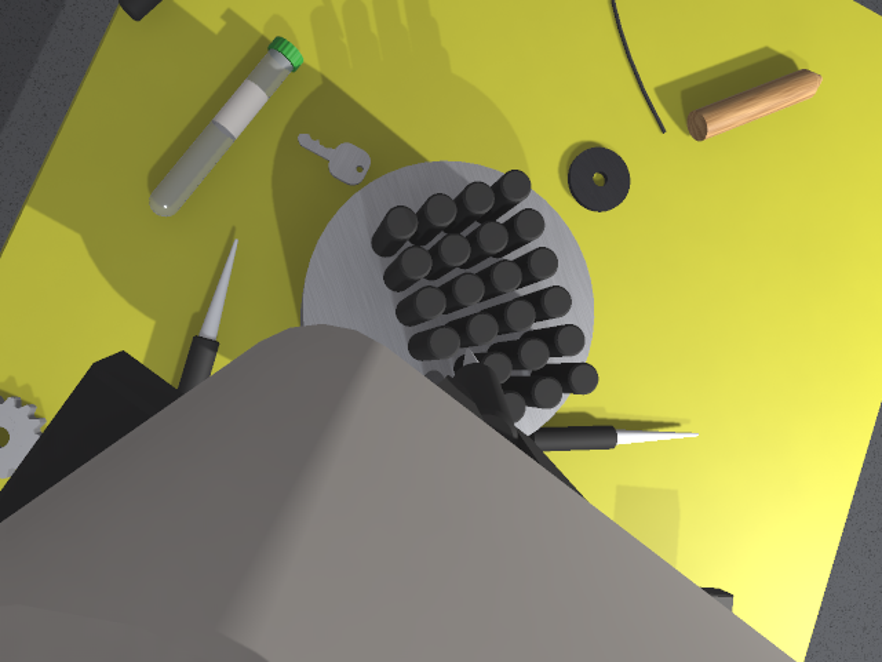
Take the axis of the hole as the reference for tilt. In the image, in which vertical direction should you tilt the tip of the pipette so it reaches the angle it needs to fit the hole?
Down
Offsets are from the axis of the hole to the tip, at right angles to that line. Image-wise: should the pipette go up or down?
Down
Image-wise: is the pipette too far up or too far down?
Too far up
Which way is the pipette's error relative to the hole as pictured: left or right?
Left
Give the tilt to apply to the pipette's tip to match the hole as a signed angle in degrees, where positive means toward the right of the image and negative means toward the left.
-12°
